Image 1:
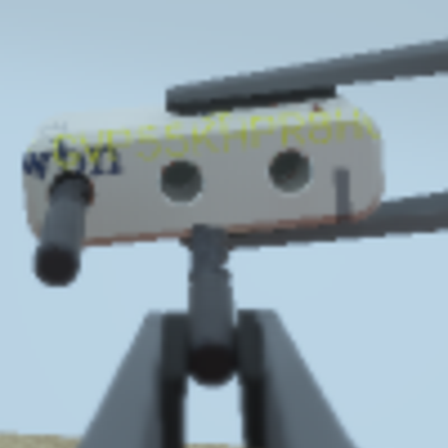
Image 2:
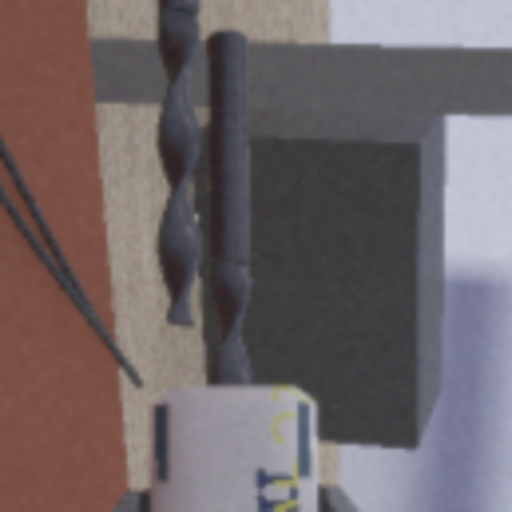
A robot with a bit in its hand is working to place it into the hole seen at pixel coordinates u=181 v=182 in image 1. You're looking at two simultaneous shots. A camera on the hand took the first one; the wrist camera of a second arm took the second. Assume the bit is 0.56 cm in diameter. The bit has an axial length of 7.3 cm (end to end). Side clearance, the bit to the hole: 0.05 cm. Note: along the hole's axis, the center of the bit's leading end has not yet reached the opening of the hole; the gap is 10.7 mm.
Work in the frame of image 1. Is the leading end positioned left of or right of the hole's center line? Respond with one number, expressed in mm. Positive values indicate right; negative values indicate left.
4
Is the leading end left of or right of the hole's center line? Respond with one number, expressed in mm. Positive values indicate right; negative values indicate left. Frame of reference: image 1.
4
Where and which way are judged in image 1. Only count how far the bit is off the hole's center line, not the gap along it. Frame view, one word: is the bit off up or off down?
down
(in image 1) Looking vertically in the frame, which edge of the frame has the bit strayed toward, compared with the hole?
The bottom edge
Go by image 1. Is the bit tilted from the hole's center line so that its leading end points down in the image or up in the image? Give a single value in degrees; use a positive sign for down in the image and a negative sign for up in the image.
0
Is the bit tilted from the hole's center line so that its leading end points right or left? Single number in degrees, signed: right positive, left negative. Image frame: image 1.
3
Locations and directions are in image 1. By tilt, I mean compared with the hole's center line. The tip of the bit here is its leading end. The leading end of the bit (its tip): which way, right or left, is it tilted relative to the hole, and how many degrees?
Right, 3°
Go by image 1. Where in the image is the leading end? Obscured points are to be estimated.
(209, 234)
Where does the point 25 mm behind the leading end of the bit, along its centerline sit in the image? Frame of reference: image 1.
(210, 268)
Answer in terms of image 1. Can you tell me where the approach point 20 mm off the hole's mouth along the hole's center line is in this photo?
(186, 204)
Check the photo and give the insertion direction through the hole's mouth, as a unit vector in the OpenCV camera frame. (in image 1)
[-0.10, -0.19, 0.98]
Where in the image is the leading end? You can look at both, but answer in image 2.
(180, 323)
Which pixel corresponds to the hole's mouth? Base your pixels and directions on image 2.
(233, 410)
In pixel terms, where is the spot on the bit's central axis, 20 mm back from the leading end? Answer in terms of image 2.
(179, 167)
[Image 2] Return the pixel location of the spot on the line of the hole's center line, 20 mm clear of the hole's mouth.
(230, 254)
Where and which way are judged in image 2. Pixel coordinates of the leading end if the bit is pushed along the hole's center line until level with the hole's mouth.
(181, 409)
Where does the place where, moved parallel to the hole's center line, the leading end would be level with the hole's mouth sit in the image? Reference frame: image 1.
(205, 221)
